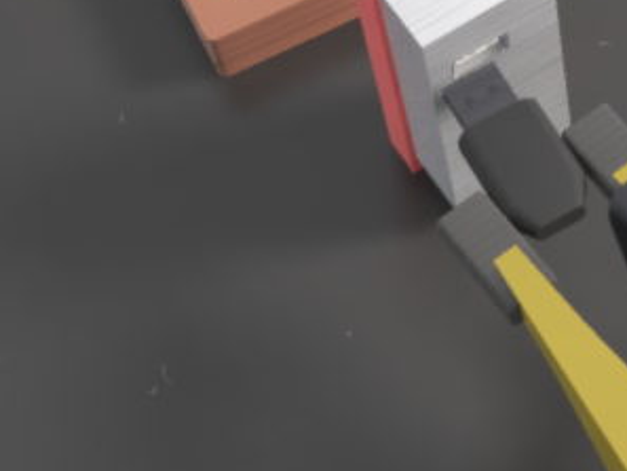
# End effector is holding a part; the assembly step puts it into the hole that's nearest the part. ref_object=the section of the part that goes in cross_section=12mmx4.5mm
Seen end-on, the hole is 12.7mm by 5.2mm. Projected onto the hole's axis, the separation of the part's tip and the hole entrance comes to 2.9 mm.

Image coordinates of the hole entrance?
(480, 55)
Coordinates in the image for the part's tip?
(468, 80)
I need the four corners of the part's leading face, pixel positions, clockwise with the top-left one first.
(440, 88), (493, 60), (496, 71), (443, 100)
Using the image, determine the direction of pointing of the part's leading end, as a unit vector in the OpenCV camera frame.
[-0.52, -0.68, 0.52]
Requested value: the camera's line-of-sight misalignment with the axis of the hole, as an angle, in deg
60
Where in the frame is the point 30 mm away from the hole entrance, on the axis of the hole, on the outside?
(562, 160)
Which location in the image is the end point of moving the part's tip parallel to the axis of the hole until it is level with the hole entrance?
(461, 70)
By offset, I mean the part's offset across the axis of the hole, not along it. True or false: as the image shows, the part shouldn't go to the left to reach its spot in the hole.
True
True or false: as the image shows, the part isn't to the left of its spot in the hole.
False
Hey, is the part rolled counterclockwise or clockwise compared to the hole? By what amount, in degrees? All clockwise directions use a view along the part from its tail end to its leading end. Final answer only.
2° counterclockwise
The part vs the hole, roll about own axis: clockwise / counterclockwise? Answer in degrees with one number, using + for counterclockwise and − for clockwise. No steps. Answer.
2
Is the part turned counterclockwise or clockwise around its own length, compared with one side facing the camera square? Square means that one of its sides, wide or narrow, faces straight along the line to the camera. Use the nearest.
clockwise
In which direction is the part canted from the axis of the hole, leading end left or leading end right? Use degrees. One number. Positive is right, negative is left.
4
